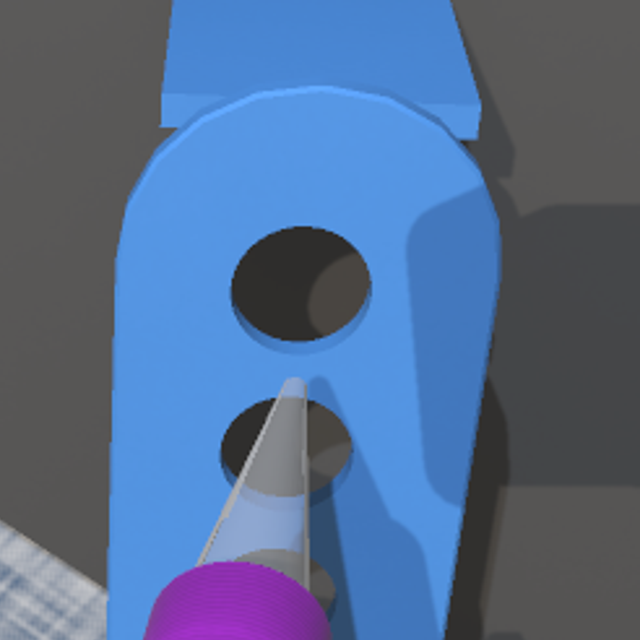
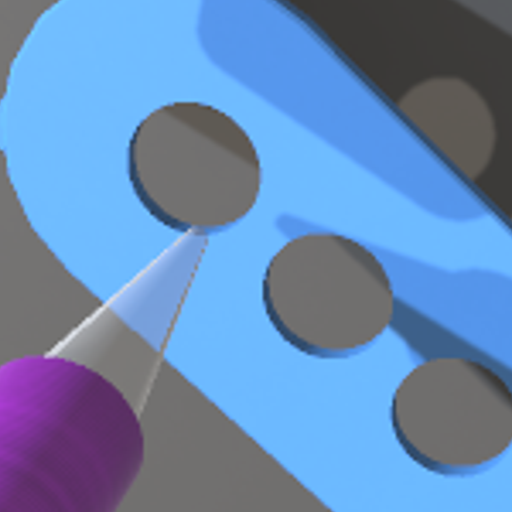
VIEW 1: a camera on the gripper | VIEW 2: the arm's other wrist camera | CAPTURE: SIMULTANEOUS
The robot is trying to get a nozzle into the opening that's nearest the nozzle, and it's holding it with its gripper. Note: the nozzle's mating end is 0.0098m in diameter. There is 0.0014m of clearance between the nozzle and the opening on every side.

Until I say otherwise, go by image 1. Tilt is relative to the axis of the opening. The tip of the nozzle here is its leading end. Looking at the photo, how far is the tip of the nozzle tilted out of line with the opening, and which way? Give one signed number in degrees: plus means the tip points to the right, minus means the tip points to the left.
8°
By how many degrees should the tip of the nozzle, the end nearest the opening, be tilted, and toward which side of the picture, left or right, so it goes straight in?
8° to the left
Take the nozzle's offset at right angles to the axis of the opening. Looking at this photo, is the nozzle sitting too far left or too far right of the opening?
It's sitting too far left.
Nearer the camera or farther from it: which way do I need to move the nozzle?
Nearer the camera.
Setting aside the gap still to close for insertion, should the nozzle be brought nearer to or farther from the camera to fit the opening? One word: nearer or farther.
nearer
